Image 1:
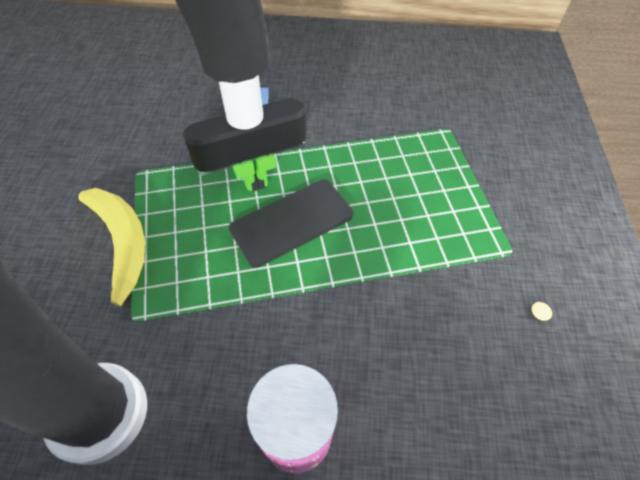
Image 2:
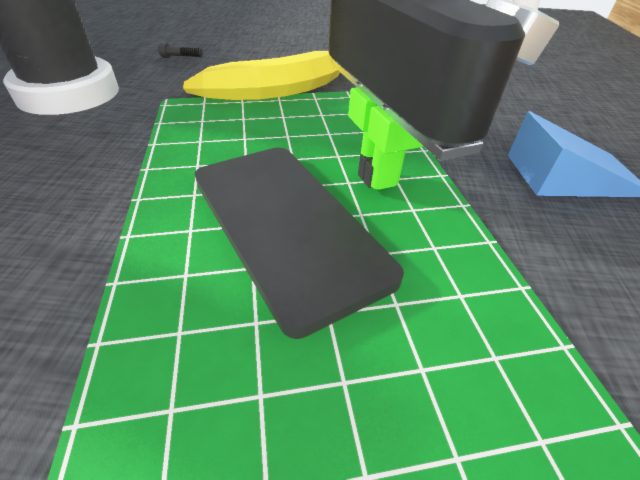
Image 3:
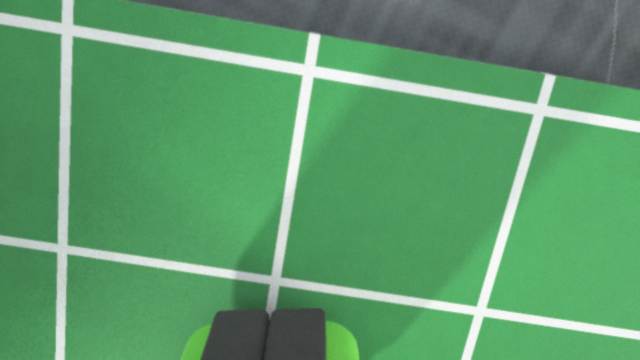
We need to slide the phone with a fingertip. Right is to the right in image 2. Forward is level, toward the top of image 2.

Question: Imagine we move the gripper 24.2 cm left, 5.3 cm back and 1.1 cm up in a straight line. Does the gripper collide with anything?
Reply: Yes
